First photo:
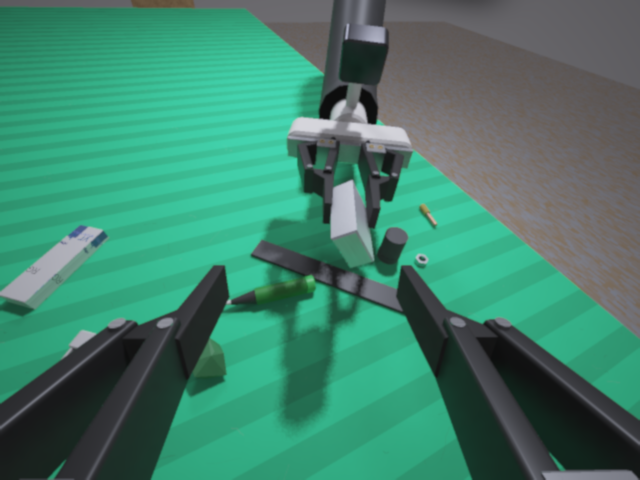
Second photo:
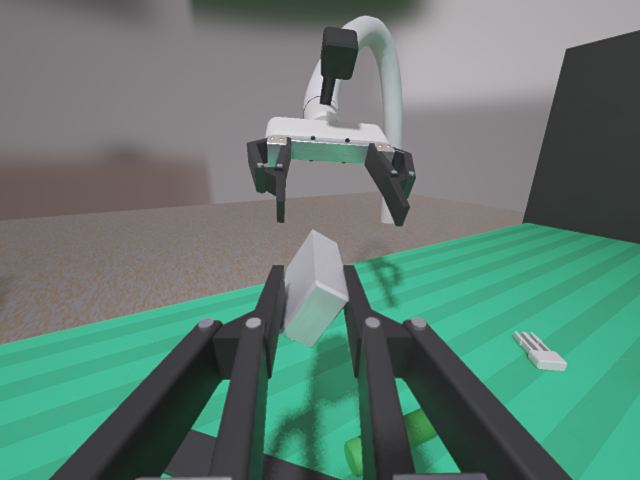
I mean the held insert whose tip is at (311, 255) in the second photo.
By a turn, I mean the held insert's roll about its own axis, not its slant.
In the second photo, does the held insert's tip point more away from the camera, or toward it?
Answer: Away
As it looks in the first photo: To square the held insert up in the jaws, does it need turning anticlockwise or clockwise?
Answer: Clockwise
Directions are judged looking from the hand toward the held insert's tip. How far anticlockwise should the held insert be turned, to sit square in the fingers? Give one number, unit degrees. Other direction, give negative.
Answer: 32
